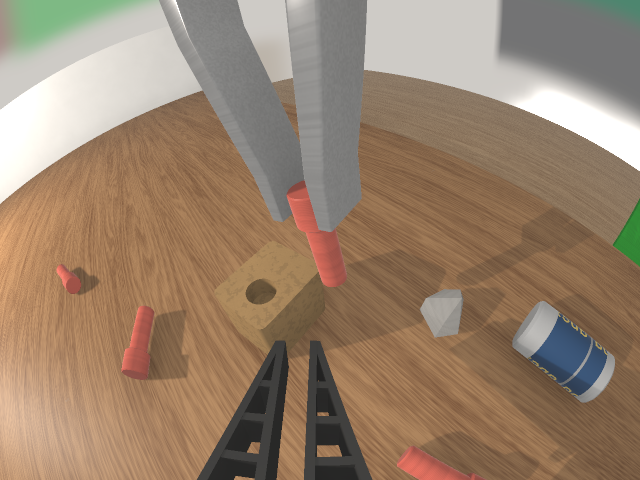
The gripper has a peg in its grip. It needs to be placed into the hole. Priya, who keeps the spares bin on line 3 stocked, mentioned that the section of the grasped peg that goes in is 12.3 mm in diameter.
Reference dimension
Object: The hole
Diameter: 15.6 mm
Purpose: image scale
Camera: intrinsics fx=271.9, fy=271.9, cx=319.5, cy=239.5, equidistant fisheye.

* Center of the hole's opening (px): (260,291)
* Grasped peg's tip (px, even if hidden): (334,278)
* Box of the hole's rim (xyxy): [245, 278, 276, 304]
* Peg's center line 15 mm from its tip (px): (328,255)
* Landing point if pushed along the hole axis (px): (334,281)
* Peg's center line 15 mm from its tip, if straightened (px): (333,257)

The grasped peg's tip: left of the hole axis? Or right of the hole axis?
Right

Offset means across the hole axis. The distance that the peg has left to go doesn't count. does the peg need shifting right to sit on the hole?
no

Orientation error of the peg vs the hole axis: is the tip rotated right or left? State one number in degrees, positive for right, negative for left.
7

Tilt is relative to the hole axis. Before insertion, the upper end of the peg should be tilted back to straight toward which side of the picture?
Right

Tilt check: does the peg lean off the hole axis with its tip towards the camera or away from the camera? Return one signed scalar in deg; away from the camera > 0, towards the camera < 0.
-8

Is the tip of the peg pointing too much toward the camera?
Yes
